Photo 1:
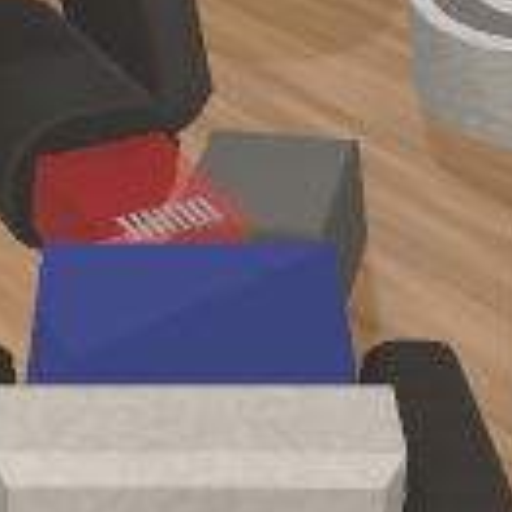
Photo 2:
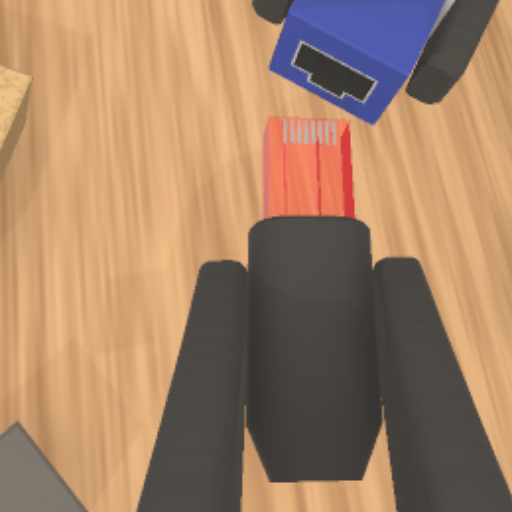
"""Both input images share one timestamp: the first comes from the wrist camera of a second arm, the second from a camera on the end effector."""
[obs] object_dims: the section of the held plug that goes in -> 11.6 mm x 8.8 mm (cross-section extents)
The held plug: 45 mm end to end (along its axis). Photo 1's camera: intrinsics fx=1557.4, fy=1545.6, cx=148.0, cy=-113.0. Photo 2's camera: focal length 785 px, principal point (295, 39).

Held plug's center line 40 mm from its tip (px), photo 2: (314, 434)
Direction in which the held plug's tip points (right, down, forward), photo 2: [-0.02, -0.87, 0.49]
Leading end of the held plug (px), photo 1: (182, 271)
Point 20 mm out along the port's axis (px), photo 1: (182, 201)
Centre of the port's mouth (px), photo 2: (333, 72)
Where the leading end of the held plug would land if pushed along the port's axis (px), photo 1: (184, 354)
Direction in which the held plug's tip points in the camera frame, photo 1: [0.46, 0.31, -0.83]
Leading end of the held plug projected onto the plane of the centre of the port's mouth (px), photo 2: (334, 73)
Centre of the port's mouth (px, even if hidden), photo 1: (186, 355)
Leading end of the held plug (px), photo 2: (305, 126)
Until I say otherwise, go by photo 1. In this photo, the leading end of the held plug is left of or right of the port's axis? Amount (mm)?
Left, 0.2 mm
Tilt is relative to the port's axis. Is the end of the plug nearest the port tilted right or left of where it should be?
right
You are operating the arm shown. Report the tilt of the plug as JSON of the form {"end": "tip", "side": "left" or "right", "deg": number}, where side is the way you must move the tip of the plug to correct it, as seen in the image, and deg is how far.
{"end": "tip", "side": "left", "deg": 27.6}
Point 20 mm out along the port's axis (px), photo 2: (273, 182)
